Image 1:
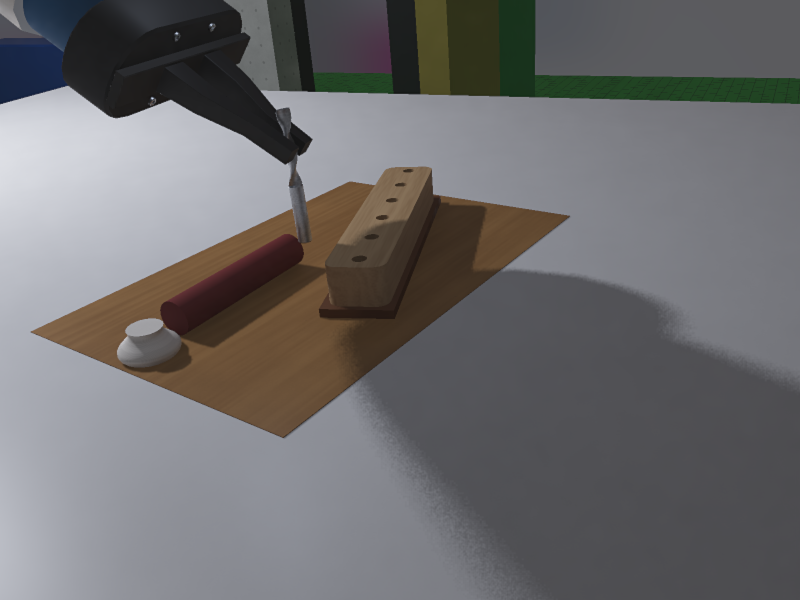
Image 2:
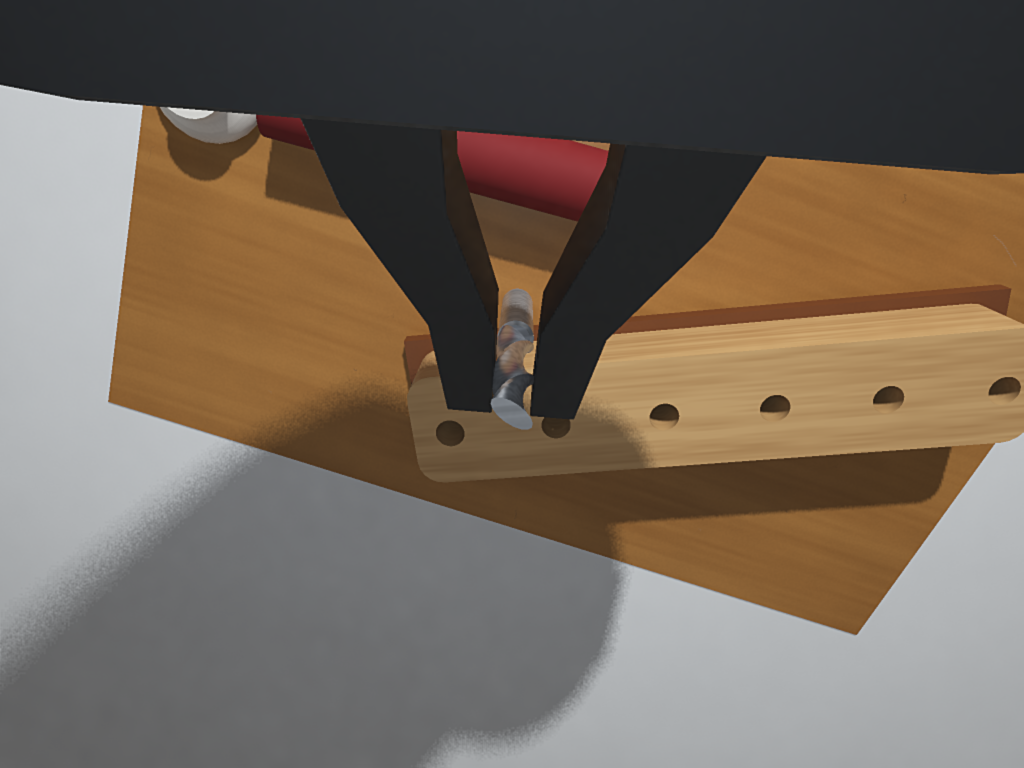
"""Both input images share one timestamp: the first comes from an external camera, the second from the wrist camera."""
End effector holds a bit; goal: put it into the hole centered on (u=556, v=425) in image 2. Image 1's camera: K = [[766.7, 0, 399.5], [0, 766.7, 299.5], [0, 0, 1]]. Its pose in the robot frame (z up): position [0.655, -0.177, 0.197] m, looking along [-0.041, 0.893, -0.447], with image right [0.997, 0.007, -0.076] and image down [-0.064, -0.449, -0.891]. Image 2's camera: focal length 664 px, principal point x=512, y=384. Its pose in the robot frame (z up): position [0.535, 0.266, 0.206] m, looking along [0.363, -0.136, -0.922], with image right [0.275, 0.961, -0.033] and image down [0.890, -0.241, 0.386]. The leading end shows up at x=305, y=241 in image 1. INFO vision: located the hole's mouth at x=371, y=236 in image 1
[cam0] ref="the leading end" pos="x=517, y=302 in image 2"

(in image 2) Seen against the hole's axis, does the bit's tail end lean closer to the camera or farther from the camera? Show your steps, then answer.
Leading end at x=517, y=302
50 mm back along its center line: x=514, y=359
If it were straight, that would be at x=511, y=368
The difference has a component of 8.8 px closer to the camera
At about 4.49 px/mm, that's 8.8 / 4.49 = 2.0 mm
Its tail end leans asin(2.0 / 50) = 2° that way, so its leading end points farther from the camera
=> closer

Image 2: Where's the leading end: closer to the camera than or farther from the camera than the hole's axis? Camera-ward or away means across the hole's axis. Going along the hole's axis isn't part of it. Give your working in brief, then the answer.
Image 2: leading end at x=517, y=302, hole at x=556, y=425
Image 1: leading end at x=305, y=241, hole at x=371, y=236
Let g be the gap along the axis, d the offset away from image 2's camera, and s the offset to the right in image 2
s ≈ -11.0 mm
In image 2 it looks -34.6 mm out along the axis: 0.44 g + 0.89 d + 0.06 s = -34.6
In image 1 it looks 1.1 mm out along the axis: 0.93 g - 0.12 d + 0.35 s = 1.1
Solving: g = 0.4 mm, d = -38.3 mm
=> closer

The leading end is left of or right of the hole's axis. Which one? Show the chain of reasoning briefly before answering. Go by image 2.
Leading end at x=517, y=302, hole at x=556, y=425
Gap along the axis ≈ 0.3 mm
Pushed straight in, it lands at x=517, y=302
Its miss has a component of 37.9 px left
Scale that way ≈ 3.46 px/mm
Offset = 37.9 / 3.46 = 11.0 mm
=> left
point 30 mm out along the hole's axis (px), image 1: x=366, y=188
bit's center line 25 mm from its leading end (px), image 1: x=298, y=201
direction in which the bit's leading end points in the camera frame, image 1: [0.11, 0.90, 0.42]
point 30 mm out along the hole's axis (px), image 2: x=559, y=476
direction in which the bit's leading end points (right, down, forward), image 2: [0.02, -0.35, 0.94]
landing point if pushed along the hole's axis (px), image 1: x=305, y=241

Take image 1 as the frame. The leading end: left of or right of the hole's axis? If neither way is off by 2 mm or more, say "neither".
left

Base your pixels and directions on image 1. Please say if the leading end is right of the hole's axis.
no
